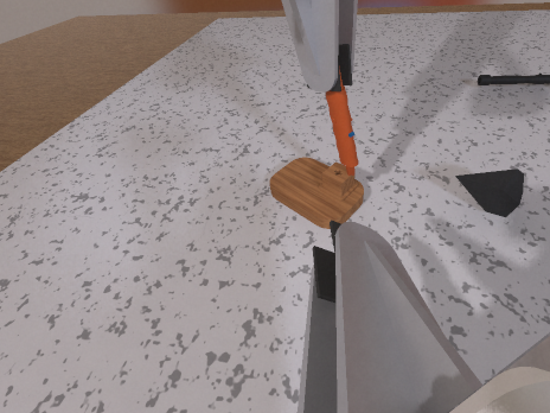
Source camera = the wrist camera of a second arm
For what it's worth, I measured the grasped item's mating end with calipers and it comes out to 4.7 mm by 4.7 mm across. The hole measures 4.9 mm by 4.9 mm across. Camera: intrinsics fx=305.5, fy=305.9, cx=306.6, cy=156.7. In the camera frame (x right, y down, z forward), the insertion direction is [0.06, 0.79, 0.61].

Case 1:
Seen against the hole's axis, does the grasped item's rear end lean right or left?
left
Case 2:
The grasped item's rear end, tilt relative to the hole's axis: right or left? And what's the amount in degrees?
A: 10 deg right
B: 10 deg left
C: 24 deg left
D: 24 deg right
B
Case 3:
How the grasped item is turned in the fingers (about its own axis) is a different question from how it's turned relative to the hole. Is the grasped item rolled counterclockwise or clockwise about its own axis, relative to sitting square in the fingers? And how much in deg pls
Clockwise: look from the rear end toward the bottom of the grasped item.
Unclear from this view: somewhere between 48 deg clockwise and 6 deg counterclockwise. A closer look or another angle would help.
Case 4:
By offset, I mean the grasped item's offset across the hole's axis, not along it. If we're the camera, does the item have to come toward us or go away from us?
away from us
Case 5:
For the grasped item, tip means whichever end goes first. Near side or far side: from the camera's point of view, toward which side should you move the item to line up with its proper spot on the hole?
Far side
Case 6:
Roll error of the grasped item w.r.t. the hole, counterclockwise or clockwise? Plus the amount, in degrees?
Can't tell exactly from this view: probably between 51 deg clockwise and 2 deg counterclockwise. A closer look or another angle would help.
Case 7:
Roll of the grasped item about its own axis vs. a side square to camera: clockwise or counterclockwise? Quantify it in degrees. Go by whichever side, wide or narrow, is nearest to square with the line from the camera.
Can't tell exactly from this view: somewhere between 23 deg counterclockwise and 76 deg counterclockwise. A closer look or another angle would help.
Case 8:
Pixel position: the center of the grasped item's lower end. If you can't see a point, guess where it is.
(351, 173)
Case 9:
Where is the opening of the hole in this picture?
(338, 172)
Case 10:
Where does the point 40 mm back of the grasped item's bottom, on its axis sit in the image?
(339, 113)
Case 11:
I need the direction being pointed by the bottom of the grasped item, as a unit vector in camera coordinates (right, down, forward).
[0.23, 0.77, 0.59]
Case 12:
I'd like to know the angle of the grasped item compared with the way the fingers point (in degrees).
9 deg
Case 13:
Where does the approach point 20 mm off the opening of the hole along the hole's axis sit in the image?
(338, 144)
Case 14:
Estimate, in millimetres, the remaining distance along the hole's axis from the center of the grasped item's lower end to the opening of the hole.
2.3 mm
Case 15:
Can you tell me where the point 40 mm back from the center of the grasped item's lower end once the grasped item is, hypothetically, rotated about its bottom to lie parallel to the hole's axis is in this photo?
(353, 112)
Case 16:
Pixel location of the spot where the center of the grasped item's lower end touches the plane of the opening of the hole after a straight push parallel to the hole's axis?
(351, 176)
